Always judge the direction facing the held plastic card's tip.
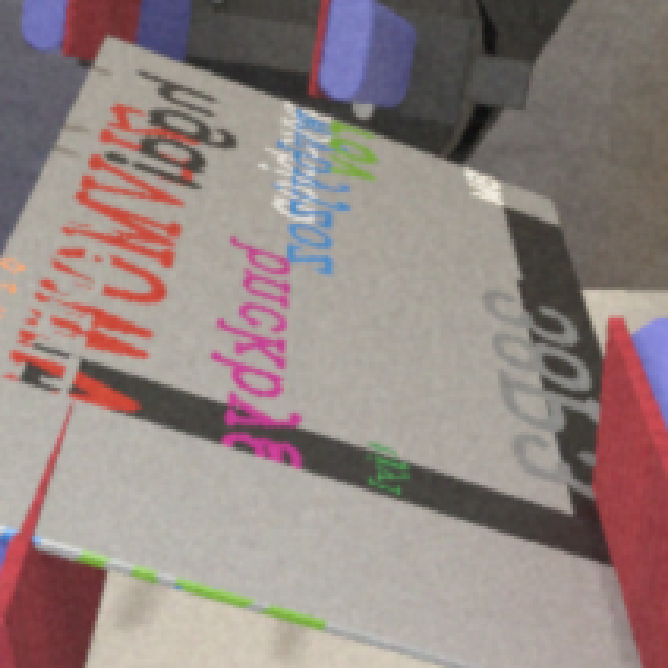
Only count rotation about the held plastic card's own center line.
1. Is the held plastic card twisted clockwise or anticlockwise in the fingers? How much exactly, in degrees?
22.4 degrees anticlockwise
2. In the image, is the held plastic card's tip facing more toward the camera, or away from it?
away
